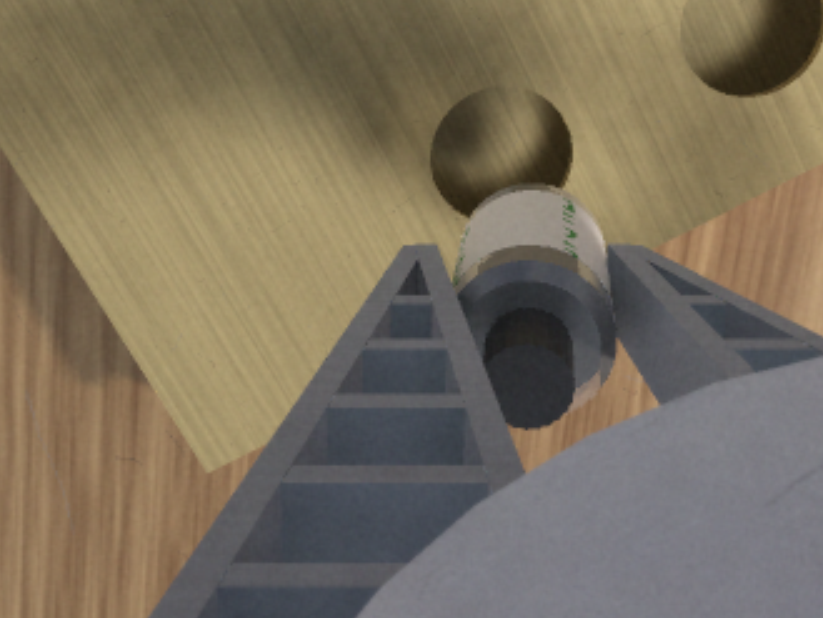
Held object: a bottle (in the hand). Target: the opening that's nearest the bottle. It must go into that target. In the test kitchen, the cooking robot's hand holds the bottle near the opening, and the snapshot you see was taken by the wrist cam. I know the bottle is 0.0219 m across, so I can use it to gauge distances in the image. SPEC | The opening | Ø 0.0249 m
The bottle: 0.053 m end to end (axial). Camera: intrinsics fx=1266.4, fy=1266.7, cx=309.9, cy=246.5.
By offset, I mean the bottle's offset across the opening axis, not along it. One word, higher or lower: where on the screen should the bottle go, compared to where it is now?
higher
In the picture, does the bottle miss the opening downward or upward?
It misses downward in the picture.
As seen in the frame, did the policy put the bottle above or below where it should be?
Below
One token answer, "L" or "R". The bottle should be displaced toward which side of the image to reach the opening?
L
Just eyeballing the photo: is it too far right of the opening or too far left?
It's too far right.
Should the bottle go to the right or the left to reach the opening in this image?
The left
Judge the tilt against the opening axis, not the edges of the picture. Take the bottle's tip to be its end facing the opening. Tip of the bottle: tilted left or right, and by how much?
Right by 11°
